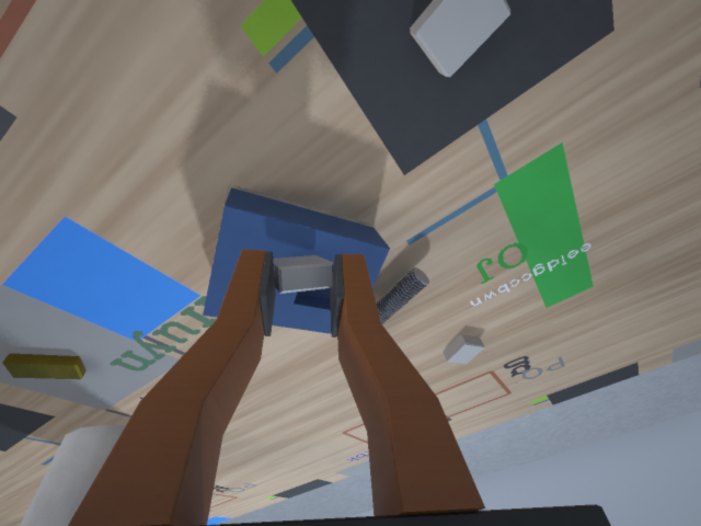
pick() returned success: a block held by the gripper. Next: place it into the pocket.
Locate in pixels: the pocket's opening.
[326, 294]
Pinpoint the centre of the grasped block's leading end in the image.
[293, 267]
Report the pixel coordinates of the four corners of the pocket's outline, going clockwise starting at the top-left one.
[303, 272], [359, 284], [347, 313], [293, 303]
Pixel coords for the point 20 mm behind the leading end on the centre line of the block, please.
[305, 276]
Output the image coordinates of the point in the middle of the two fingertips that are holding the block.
[303, 274]
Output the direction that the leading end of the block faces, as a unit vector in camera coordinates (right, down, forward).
[-0.34, -0.14, 0.93]
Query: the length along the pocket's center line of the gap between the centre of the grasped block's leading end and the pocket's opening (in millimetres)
3.5 mm
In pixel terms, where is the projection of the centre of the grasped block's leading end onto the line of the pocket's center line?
[328, 298]
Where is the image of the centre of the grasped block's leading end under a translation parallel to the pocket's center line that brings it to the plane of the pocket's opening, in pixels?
[292, 263]
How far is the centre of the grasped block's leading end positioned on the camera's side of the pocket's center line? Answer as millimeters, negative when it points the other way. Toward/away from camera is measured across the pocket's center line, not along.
18.4
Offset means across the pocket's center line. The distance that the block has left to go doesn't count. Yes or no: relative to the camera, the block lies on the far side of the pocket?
No
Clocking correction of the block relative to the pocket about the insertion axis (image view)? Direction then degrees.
CW 16 deg
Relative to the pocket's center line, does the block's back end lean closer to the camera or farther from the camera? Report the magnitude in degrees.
closer, 18°
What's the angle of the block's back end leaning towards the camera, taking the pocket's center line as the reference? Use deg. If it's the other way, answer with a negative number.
18
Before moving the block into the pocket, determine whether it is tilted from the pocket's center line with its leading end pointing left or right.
left
